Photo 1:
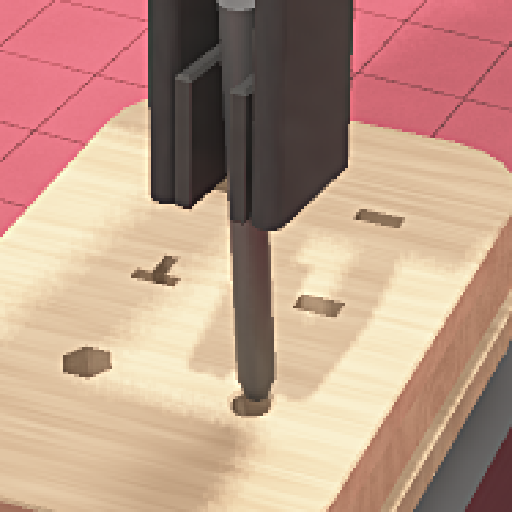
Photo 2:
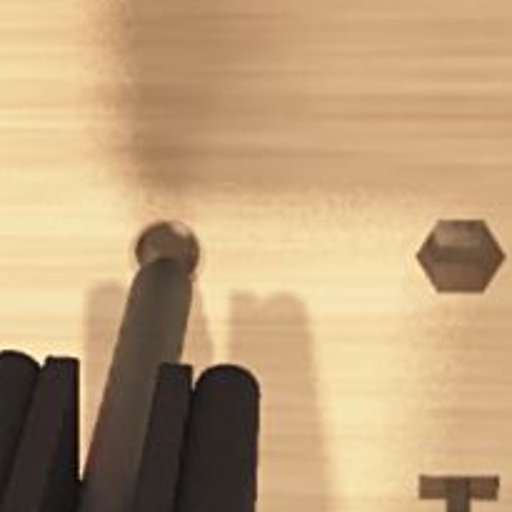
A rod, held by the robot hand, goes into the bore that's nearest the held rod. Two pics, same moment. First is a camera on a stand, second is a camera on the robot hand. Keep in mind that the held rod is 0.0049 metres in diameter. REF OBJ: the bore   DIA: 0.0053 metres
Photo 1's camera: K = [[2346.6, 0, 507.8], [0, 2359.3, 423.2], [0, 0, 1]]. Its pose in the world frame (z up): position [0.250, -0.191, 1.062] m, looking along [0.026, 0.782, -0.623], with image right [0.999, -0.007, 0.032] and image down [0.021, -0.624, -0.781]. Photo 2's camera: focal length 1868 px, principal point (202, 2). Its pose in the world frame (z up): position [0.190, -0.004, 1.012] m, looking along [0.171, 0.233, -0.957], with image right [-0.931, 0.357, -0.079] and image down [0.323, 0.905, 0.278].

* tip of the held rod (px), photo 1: (256, 394)
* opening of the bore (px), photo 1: (251, 402)
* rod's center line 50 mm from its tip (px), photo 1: (241, 51)
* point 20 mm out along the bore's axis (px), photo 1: (245, 274)
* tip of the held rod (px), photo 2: (165, 274)
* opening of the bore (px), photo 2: (166, 255)
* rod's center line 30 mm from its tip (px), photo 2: (122, 468)
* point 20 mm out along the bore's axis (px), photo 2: (139, 371)
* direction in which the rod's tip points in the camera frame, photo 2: [0.08, -0.28, 0.96]
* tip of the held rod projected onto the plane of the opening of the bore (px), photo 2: (165, 273)
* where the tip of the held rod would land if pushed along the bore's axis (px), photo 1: (257, 395)
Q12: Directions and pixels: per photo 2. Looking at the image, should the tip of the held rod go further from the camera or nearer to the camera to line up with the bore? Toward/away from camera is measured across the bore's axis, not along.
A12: nearer
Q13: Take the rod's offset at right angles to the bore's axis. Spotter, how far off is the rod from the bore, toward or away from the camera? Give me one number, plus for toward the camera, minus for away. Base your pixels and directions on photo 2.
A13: -1.6 mm
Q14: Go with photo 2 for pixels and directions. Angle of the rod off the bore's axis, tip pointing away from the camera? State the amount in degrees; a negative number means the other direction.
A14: 0
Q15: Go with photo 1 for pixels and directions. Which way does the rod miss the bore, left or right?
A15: right
